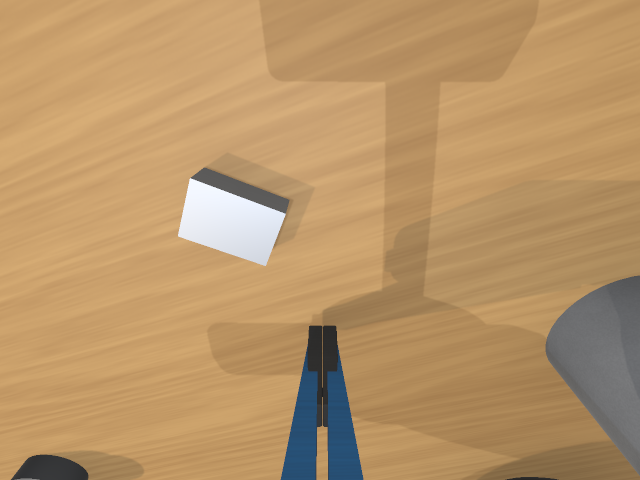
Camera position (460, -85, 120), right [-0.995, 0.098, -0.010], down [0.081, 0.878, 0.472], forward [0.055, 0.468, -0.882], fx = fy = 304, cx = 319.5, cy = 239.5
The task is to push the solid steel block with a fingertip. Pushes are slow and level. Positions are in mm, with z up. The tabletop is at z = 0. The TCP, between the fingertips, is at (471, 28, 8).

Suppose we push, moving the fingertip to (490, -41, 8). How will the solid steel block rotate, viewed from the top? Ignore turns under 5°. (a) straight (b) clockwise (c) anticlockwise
c

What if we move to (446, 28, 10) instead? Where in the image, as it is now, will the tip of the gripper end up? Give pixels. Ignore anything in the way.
(373, 335)

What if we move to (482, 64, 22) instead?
(306, 407)

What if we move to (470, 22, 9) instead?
(322, 327)

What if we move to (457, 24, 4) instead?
(348, 320)

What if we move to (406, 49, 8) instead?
(450, 356)
